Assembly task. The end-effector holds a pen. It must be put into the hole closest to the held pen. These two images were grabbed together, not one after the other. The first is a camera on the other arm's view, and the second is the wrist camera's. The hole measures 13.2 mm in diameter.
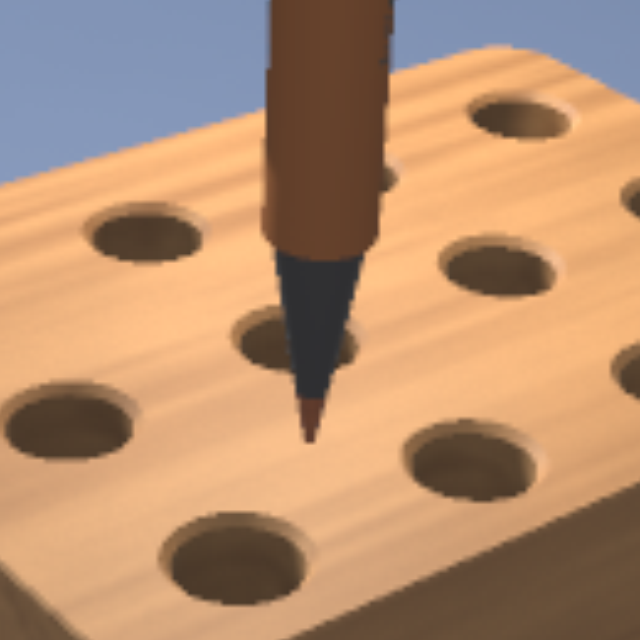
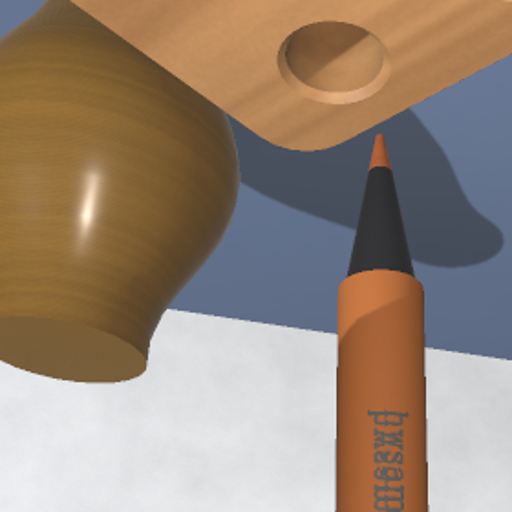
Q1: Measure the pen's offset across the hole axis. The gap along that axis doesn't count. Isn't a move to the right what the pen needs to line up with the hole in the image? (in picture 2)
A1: No
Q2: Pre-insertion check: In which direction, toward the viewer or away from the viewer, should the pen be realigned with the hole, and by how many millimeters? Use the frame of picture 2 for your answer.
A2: Away from the viewer, 1.6 mm
